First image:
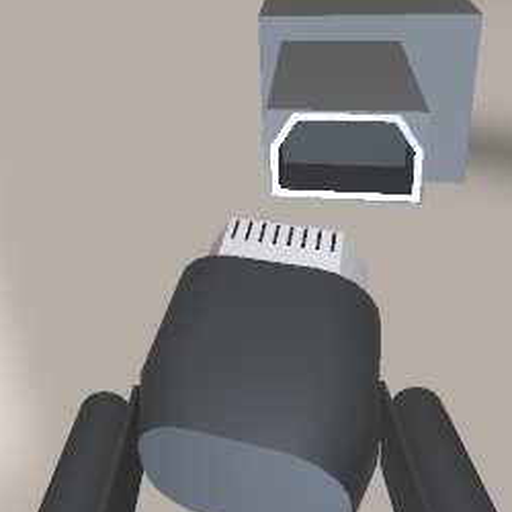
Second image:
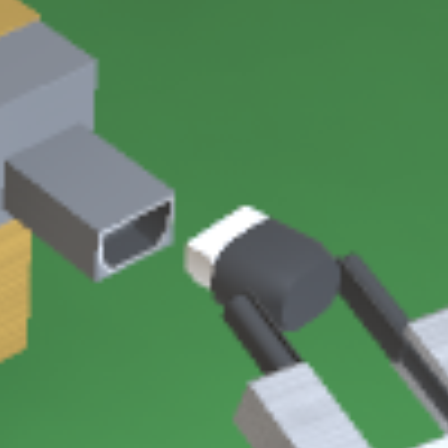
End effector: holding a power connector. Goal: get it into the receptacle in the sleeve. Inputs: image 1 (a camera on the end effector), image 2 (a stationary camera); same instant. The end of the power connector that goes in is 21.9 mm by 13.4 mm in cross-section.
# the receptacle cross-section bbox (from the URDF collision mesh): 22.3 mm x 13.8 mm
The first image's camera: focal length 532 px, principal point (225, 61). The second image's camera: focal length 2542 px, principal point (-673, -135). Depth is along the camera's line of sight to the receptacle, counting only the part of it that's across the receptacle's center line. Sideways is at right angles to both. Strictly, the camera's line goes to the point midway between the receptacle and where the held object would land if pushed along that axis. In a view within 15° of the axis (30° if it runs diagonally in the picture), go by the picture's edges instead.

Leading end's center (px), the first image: (287, 258)
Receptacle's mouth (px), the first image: (344, 157)
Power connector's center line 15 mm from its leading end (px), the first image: (267, 356)
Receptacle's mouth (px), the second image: (135, 237)
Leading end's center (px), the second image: (215, 245)
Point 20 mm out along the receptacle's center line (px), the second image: (192, 280)
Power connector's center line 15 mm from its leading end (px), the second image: (264, 271)
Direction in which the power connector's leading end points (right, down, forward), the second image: [-0.54, -0.30, 0.78]
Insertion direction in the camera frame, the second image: [-0.47, -0.43, 0.77]
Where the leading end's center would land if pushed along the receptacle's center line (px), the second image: (162, 206)
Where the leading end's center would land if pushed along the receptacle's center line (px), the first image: (294, 185)
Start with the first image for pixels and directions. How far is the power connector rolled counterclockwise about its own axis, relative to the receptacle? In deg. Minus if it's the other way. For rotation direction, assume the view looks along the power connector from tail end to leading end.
0
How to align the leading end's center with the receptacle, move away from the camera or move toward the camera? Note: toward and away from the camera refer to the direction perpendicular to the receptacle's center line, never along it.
Toward
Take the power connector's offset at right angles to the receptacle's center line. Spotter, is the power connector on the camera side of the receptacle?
No
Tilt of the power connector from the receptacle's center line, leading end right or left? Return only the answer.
Right
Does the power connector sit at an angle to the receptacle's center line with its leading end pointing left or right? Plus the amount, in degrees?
6° right
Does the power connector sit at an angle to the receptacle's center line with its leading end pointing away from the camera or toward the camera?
Toward
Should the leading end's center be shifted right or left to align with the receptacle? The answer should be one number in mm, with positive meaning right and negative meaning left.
8.5
